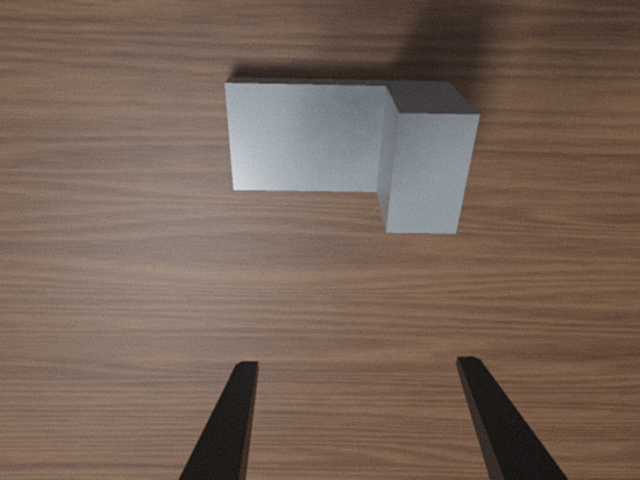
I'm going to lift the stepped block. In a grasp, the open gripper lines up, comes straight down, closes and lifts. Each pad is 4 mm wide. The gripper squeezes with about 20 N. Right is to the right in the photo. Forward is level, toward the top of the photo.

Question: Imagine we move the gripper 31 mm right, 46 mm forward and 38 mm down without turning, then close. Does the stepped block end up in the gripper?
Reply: No.

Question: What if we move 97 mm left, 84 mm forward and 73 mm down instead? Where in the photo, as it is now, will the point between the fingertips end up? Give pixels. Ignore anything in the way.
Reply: [81, 45]

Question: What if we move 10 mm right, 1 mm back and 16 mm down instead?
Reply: [380, 330]
